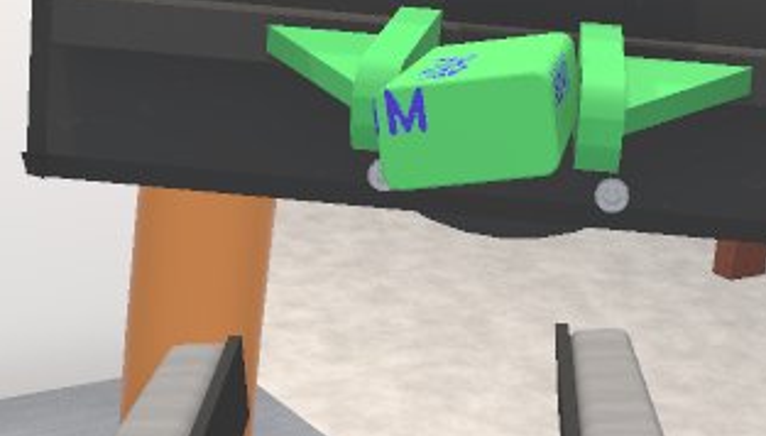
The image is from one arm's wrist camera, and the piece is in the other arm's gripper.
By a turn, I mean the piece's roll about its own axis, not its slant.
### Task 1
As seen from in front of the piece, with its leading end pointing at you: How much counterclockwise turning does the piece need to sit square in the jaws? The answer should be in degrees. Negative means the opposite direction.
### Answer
-12

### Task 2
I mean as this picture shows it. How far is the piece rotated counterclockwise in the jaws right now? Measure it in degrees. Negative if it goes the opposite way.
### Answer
+12

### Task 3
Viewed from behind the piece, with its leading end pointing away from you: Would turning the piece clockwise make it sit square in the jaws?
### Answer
No
